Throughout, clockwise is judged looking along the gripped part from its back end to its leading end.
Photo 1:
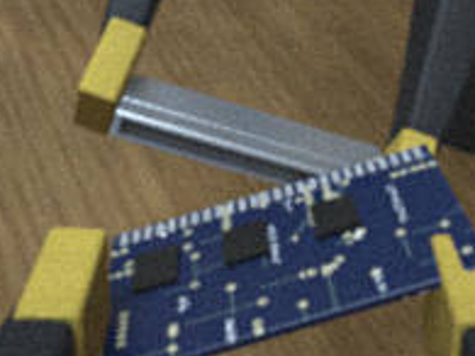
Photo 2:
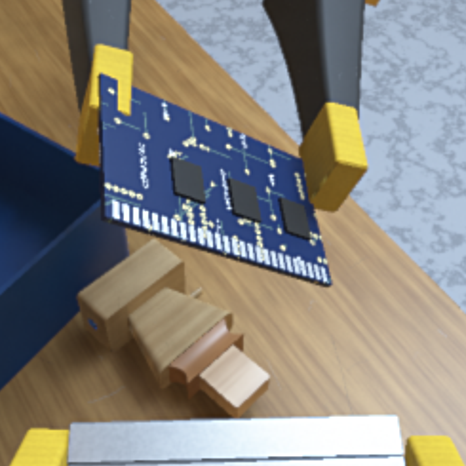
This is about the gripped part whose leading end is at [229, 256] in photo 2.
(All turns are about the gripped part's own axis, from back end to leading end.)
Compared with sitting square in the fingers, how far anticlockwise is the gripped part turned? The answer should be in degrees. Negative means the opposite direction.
17.0
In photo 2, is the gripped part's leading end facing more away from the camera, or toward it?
toward
